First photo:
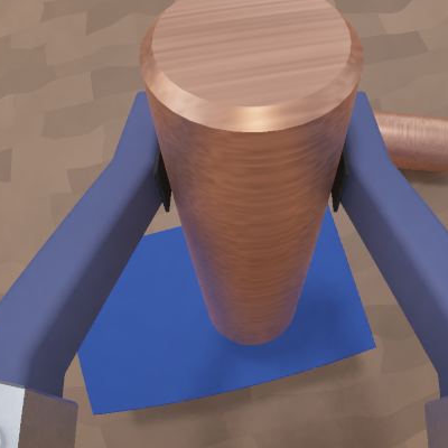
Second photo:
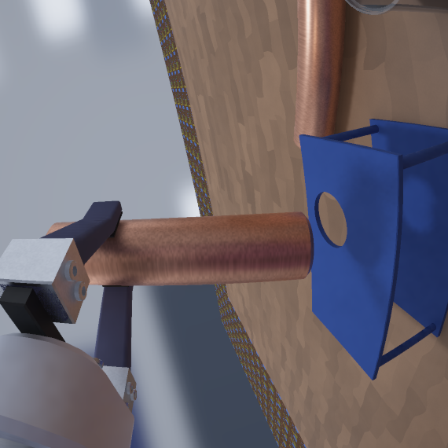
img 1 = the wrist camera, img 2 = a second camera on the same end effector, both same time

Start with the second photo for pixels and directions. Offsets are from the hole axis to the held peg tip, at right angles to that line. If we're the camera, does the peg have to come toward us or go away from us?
away from us
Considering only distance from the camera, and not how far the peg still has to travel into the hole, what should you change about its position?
Move it farther from the camera
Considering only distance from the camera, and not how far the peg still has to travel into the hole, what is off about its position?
It is too close to the camera
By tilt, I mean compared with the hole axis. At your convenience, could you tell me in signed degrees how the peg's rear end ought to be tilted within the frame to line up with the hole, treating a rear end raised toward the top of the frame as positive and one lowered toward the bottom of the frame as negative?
-15°
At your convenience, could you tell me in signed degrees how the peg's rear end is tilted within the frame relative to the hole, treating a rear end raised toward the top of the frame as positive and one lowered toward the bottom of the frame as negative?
+15°
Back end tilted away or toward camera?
away
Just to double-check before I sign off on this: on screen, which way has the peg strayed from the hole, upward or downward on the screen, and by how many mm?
Downward, 7 mm
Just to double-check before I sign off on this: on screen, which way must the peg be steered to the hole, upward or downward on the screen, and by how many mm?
Upward, 7 mm
